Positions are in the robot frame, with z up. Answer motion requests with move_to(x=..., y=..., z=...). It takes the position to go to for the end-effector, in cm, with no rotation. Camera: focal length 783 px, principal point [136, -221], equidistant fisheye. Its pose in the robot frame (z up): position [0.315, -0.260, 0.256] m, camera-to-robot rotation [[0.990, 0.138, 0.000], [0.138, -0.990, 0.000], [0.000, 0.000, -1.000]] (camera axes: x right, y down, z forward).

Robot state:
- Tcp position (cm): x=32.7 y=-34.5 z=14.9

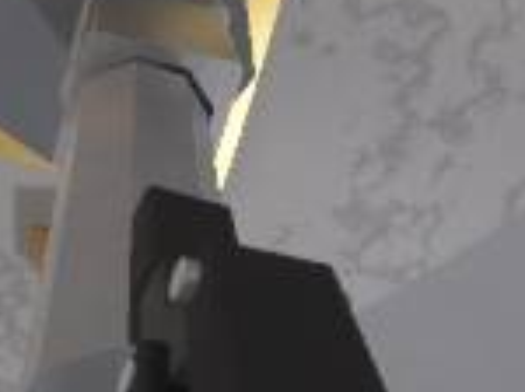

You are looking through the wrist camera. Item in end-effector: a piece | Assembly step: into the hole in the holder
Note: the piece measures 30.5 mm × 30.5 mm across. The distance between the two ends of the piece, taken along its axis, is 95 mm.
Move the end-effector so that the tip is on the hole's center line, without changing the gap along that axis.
move_to(x=32.9, y=-34.5, z=14.9)
